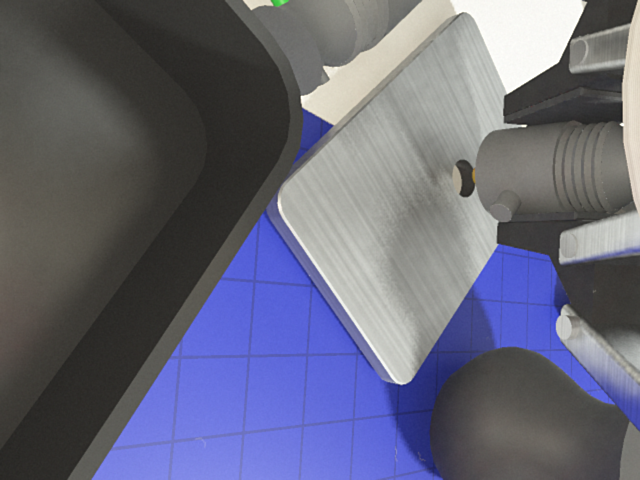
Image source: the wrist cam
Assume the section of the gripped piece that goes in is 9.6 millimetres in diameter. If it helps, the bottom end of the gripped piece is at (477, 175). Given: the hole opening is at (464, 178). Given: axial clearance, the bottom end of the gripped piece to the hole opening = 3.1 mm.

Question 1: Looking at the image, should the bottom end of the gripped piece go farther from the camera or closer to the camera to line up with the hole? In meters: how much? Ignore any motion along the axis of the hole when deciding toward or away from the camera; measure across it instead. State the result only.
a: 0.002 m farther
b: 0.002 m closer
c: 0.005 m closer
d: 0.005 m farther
b

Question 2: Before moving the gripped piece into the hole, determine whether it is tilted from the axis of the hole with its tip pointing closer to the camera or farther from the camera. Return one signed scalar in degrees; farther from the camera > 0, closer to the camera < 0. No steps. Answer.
-1.1

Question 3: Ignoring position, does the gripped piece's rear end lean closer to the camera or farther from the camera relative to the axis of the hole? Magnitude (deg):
1.1° farther

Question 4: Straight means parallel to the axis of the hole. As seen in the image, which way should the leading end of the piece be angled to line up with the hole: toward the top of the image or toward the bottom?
bottom

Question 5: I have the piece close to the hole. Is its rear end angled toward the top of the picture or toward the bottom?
Bottom

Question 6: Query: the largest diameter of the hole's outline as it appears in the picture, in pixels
38

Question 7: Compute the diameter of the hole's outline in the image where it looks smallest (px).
23

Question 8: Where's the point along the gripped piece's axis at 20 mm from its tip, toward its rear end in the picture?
(551, 171)

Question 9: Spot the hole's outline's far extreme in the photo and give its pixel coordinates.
(475, 176)

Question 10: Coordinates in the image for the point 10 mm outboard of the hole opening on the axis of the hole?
(497, 173)

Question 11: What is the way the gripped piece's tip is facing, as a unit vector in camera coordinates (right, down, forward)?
[-0.66, -0.04, 0.75]

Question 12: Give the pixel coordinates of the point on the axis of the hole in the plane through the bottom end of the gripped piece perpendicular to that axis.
(474, 176)

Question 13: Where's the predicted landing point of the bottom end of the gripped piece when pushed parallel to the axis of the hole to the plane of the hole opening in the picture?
(468, 176)

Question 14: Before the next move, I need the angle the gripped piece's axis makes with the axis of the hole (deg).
4.9
